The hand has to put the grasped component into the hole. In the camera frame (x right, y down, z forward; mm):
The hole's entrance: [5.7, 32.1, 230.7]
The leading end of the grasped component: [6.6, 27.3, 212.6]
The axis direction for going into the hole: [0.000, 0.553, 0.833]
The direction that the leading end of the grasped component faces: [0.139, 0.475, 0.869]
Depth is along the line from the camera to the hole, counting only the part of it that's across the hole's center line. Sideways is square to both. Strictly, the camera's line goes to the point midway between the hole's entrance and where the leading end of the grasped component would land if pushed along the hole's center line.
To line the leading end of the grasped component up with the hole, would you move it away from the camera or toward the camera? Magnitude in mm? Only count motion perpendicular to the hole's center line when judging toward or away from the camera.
6.0 mm away

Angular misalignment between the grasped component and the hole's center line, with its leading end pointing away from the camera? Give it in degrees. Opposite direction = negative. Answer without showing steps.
5

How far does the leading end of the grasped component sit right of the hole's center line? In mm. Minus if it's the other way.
1.3

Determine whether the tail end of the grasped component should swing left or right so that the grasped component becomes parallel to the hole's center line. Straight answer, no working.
right
